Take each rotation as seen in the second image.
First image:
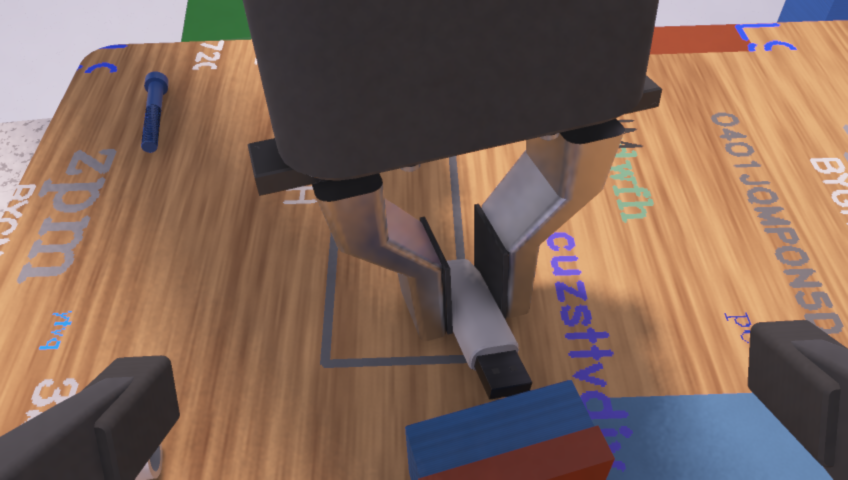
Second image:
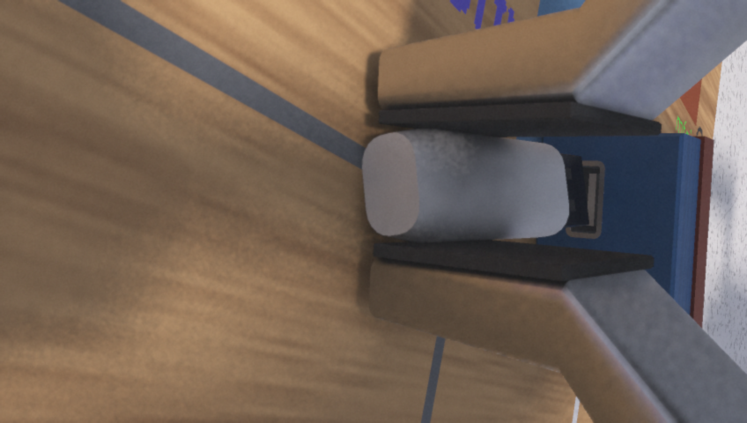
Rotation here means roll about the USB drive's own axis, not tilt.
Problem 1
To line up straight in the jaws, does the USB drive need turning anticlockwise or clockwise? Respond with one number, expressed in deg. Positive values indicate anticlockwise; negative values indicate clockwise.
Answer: -10.4

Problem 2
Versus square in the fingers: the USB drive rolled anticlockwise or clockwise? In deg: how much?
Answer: Anticlockwise, 10.4 degrees
